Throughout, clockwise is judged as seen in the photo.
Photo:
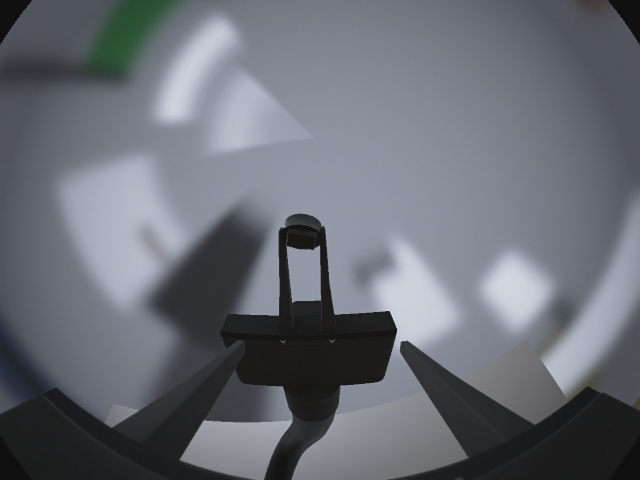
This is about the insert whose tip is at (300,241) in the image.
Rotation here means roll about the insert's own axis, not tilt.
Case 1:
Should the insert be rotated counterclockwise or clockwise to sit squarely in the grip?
counterclockwise
